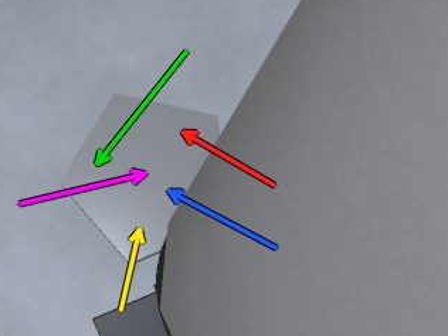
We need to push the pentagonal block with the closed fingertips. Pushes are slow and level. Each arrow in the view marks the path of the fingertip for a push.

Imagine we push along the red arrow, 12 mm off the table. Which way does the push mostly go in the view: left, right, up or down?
left

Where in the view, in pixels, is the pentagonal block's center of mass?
(149, 177)

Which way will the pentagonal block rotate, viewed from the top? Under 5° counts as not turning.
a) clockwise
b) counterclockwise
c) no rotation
b
